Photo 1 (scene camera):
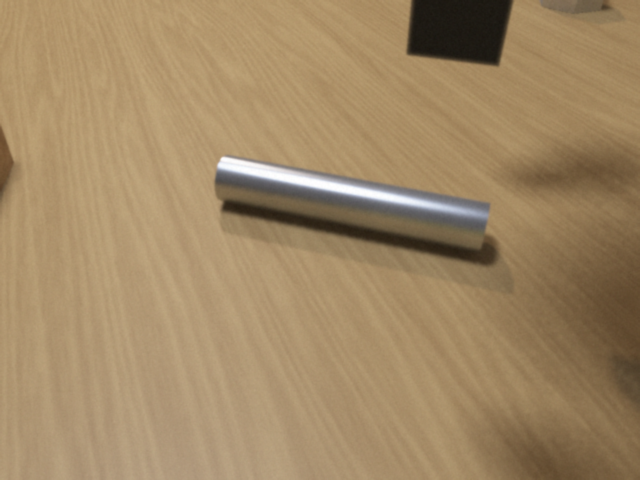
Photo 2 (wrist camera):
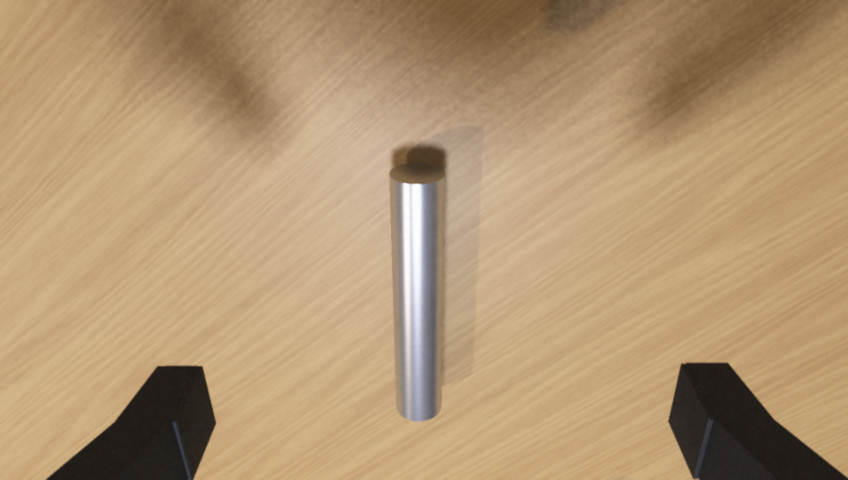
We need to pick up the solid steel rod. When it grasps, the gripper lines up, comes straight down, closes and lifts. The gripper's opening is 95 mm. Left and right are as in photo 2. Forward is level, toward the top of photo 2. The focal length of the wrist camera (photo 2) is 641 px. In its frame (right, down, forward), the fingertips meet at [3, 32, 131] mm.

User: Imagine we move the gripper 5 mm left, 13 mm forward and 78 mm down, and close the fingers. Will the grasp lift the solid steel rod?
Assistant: Yes.
